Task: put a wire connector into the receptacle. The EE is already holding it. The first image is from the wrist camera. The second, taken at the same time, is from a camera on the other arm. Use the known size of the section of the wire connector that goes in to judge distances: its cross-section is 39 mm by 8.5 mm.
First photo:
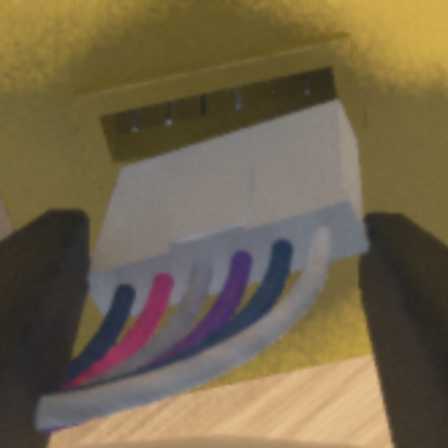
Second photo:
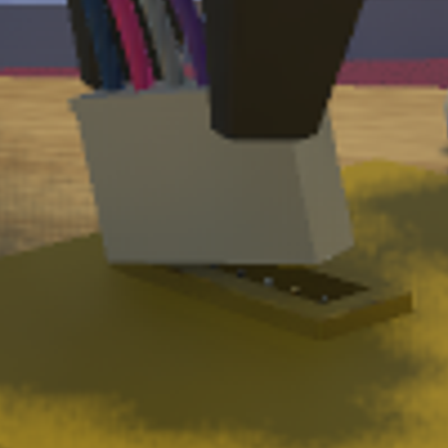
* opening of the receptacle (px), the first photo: [221, 115]
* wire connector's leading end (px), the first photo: [237, 153]
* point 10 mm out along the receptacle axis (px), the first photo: [222, 146]
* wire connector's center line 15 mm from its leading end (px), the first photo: [228, 216]
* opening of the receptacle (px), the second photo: [253, 266]
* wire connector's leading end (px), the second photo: [226, 255]
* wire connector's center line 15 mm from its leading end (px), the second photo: [205, 152]
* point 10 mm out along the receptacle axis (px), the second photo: [249, 198]
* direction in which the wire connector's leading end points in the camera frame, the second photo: [0.20, 0.97, 0.15]
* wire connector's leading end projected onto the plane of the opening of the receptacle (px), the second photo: [228, 277]
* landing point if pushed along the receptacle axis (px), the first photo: [236, 143]
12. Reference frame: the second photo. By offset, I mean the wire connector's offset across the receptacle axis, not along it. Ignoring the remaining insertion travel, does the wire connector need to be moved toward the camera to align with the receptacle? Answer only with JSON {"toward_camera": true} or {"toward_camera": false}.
{"toward_camera": false}
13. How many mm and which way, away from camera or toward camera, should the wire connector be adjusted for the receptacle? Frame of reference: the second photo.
4.7 mm away from the camera.
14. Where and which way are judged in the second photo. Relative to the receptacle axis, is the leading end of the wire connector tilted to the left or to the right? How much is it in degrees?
right, 8.4 degrees
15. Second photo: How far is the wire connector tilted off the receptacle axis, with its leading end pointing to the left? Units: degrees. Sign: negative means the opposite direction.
-8.4
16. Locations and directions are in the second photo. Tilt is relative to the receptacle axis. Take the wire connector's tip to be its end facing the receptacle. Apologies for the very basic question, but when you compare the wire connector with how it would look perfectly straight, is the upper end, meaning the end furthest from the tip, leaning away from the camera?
Yes
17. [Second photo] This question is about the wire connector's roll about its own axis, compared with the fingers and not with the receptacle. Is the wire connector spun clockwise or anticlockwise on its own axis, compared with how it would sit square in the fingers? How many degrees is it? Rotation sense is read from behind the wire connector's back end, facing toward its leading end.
anticlockwise, 24.5 degrees
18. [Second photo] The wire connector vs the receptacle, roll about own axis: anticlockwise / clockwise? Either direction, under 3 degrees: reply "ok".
anticlockwise
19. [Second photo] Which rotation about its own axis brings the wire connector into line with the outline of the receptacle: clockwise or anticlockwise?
clockwise
